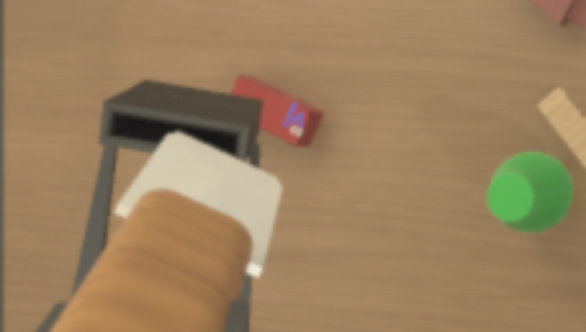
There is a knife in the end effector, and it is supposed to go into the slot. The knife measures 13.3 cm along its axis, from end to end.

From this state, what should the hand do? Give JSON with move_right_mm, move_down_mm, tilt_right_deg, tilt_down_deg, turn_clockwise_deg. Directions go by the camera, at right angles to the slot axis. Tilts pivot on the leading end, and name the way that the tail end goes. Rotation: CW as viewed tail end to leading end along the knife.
{"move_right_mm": -14.6, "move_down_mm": -1.5, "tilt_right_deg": 2, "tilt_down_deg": -5, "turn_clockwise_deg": -16}

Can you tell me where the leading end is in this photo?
(227, 156)

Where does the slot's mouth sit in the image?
(174, 135)

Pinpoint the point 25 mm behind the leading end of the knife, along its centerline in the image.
(214, 185)

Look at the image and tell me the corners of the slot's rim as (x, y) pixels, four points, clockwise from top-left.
(112, 113), (238, 134), (235, 157), (110, 136)

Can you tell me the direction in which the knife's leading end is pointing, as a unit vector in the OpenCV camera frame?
[-0.01, -0.37, 0.93]

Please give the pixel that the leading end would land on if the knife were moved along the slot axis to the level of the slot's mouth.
(236, 141)
